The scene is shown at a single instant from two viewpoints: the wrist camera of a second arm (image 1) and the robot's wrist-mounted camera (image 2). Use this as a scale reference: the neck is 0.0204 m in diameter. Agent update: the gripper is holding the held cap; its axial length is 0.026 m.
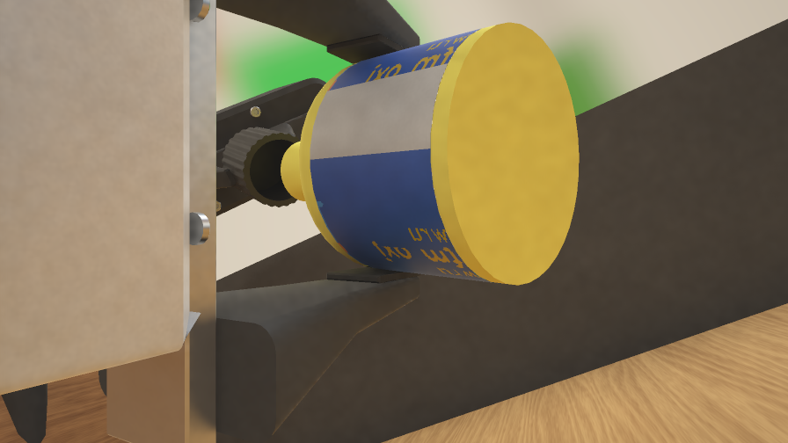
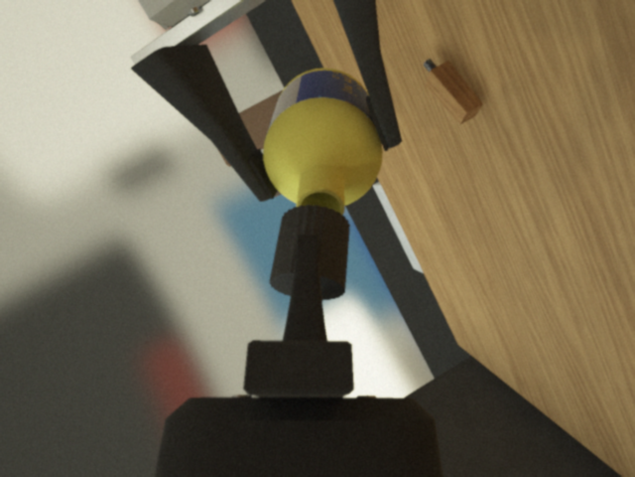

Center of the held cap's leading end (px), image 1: [280, 170]
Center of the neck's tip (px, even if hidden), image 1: [305, 171]
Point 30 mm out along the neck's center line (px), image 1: [256, 174]
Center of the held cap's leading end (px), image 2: [315, 224]
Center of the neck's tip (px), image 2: [320, 208]
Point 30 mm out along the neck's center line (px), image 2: [317, 263]
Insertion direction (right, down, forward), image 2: [0.03, -0.70, 0.72]
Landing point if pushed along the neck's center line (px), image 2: [316, 205]
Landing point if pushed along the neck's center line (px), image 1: [300, 169]
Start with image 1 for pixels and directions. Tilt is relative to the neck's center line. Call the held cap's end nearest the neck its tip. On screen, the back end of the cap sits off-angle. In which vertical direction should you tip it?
Down
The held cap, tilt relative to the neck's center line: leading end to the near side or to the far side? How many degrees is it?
Near side, 15°
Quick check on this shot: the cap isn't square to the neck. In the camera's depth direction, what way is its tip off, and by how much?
Toward the camera, 15°
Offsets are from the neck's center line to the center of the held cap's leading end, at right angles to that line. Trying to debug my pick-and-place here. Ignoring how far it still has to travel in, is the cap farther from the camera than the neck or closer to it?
Closer
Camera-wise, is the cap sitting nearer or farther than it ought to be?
nearer
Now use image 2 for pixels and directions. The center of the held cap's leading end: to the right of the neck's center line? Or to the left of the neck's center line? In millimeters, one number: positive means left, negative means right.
1.6
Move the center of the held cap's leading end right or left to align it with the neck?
Right
